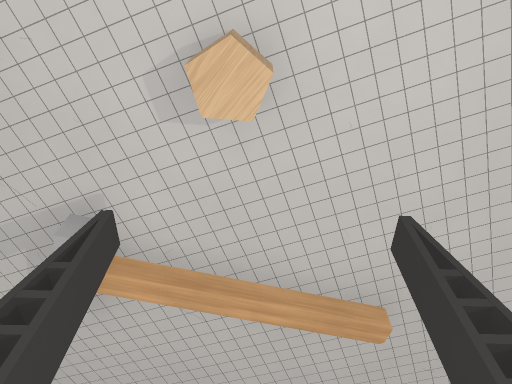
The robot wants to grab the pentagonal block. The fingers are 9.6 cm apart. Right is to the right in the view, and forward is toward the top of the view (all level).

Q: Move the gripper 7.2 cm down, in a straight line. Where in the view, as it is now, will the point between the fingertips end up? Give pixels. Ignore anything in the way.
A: [257, 145]

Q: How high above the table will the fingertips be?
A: 3.5 cm

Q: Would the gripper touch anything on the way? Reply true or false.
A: false
